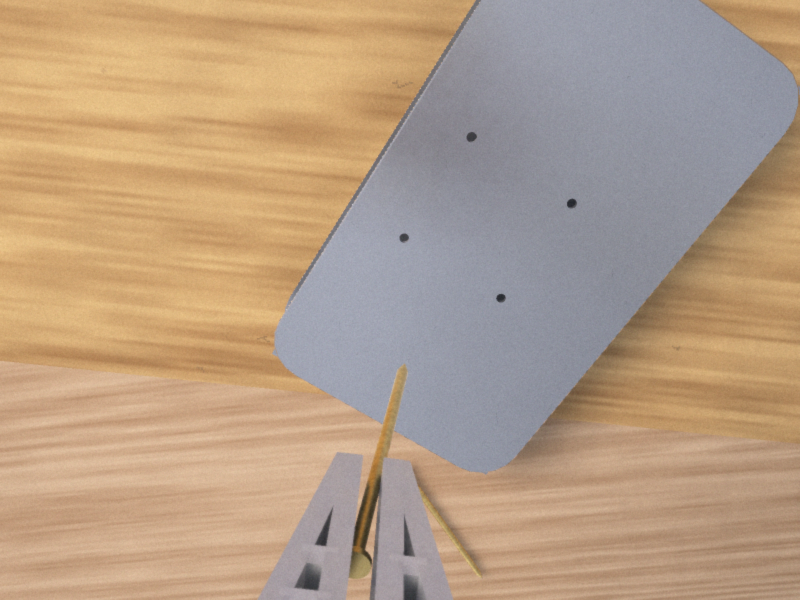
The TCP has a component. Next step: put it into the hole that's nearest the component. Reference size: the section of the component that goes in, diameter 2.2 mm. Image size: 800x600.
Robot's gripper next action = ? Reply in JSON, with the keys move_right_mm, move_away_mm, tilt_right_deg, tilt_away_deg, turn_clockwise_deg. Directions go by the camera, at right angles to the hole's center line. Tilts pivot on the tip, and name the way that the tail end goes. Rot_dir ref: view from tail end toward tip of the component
{"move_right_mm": -1.5, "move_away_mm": -6.9, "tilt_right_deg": 6, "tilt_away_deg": -2, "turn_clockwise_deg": 0}
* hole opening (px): (404, 238)
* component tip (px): (404, 364)
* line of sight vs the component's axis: 30 deg

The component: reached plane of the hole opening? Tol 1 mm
no
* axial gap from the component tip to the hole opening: 66.2 mm
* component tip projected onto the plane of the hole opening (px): (408, 261)
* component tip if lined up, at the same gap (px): (398, 333)
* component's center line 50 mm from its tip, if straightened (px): (398, 521)
